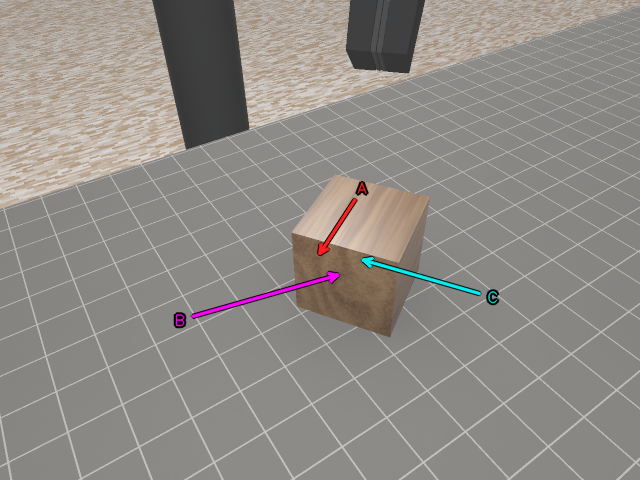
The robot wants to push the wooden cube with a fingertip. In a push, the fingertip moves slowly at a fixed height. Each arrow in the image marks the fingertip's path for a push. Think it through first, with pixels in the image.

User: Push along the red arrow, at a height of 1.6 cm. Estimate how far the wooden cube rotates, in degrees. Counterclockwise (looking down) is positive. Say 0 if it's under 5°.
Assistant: Center of mass: (361, 253)
Path: (355, 199) to (319, 253)
Looking along the push, its line passes 1.8 cm right of the center of mass.
Pushing on the right turns it counterclockwise.
Answer: 38
